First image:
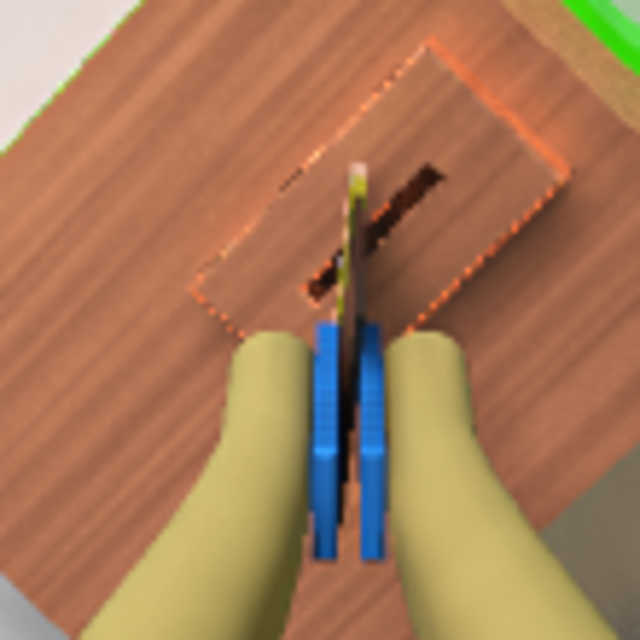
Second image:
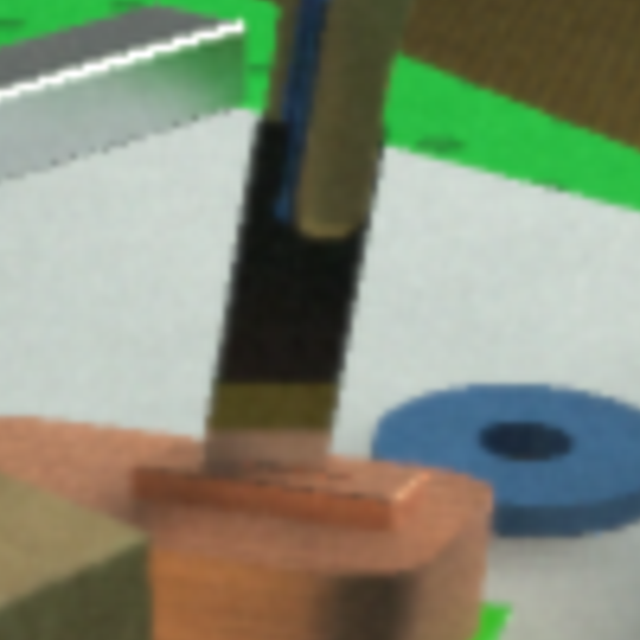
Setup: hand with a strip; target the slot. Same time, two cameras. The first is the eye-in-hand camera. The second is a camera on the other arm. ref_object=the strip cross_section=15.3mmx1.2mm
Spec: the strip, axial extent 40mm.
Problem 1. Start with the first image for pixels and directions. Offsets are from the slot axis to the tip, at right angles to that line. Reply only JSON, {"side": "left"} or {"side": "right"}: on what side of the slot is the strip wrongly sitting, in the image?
{"side": "left"}

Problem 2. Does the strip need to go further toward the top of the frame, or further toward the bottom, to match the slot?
Further toward the top

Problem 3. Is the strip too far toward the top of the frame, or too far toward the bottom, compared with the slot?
Too far toward the bottom

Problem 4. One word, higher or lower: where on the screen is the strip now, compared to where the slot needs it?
lower

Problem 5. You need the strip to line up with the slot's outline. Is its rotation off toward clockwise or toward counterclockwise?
It's off toward counterclockwise.

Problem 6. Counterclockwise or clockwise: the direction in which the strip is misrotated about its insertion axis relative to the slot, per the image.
counterclockwise

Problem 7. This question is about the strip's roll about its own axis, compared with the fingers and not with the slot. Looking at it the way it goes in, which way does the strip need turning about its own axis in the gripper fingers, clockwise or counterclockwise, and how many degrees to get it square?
5.9° counterclockwise

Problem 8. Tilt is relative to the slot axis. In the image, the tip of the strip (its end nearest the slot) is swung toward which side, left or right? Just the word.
left
